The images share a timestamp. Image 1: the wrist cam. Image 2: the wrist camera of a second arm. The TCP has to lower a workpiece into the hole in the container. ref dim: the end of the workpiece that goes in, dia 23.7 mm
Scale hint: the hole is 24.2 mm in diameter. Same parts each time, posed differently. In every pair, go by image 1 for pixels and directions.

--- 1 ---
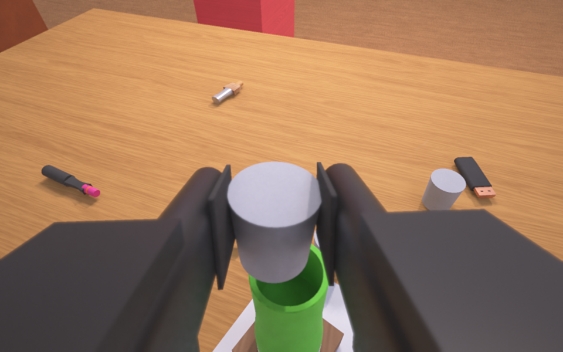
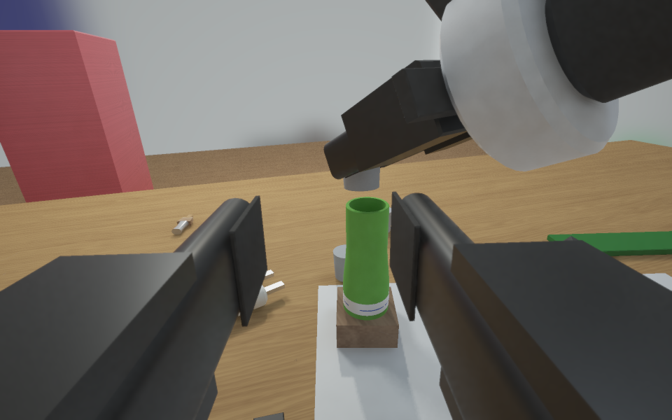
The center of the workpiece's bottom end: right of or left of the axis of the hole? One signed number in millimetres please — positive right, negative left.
-5
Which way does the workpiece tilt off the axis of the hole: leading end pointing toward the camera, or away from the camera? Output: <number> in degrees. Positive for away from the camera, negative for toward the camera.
-6
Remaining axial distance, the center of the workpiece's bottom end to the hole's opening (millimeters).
13 mm

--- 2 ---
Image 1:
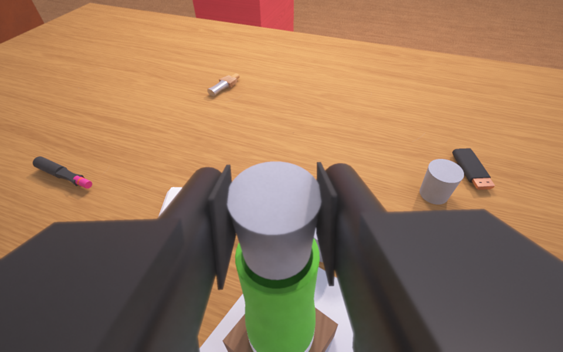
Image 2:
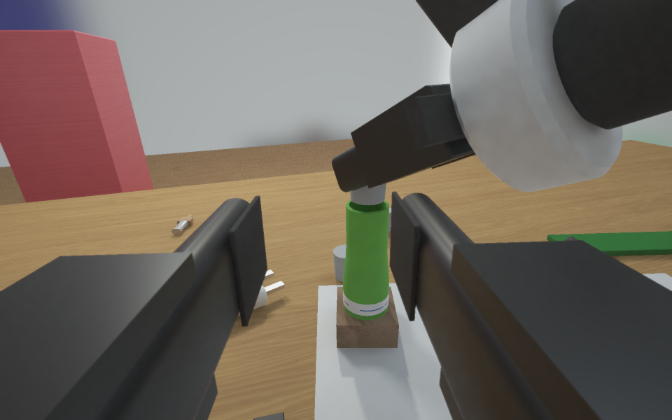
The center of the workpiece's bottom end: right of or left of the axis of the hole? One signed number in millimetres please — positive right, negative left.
0
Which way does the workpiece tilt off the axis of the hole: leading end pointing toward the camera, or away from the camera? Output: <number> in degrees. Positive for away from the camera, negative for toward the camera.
0
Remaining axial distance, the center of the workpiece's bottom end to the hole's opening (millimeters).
4 mm

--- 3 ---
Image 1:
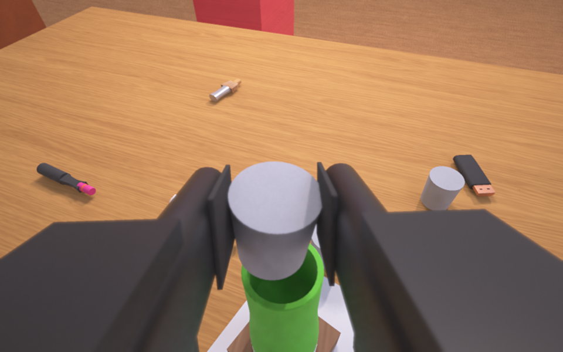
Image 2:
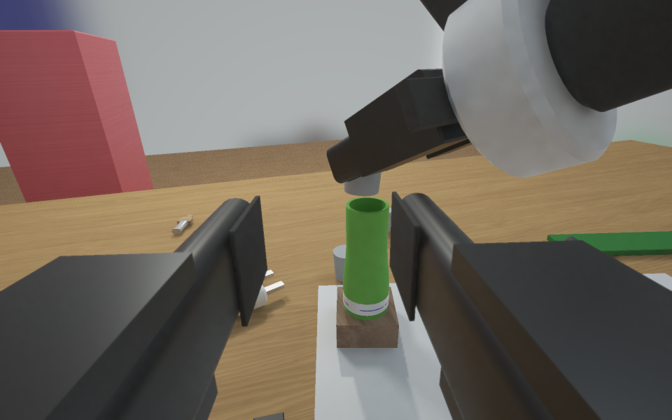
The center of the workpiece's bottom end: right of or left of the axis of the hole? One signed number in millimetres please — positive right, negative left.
-3
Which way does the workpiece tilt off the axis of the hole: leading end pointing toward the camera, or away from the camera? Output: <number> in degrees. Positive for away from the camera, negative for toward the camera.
-1
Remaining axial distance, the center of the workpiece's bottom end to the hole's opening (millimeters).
10 mm

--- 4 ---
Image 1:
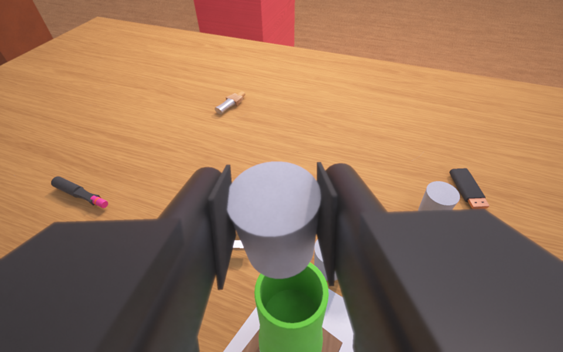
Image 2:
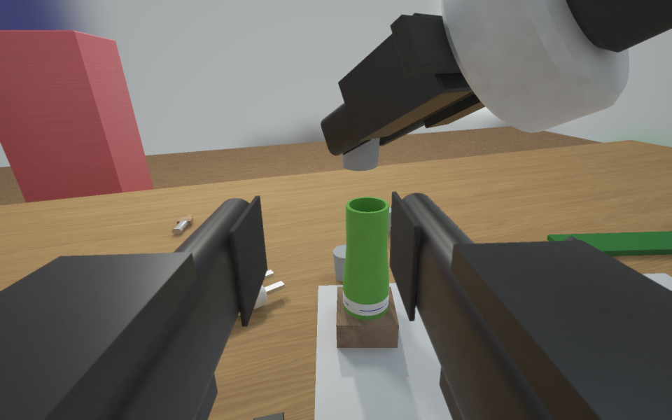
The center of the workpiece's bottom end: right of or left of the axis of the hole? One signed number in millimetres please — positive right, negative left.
-4
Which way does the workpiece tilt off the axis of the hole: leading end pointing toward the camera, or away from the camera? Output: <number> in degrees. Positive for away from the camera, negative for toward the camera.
2
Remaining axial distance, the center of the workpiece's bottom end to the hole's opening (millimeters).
27 mm

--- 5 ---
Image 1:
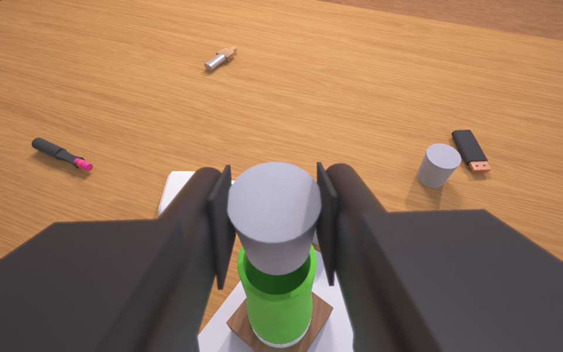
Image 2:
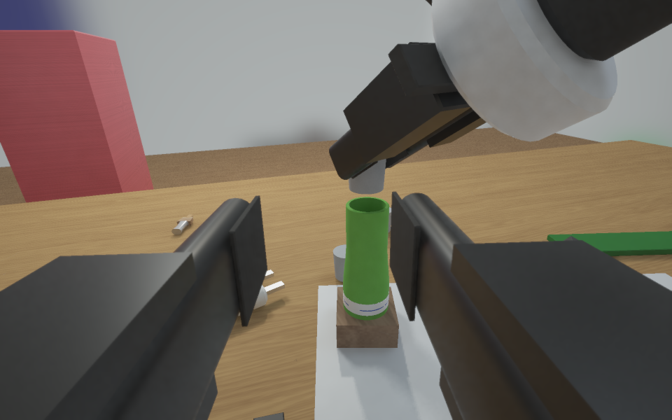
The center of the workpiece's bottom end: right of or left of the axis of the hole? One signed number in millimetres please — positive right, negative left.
1
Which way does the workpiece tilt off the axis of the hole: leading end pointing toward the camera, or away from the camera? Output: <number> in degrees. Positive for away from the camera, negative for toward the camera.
0
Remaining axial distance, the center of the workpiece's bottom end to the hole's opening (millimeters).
11 mm

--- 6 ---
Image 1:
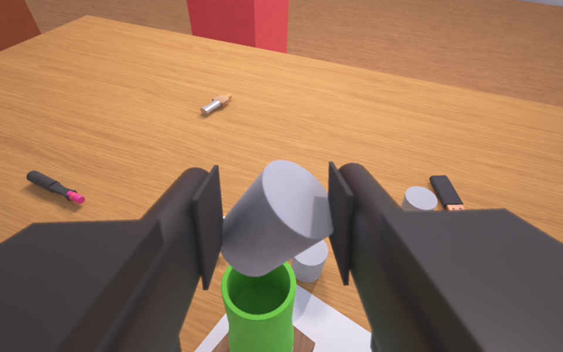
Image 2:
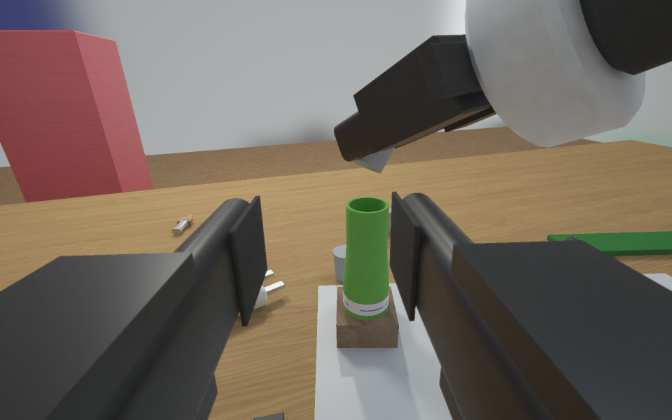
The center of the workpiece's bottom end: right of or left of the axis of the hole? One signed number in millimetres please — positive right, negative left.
-3
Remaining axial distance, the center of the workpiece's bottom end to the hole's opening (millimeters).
27 mm
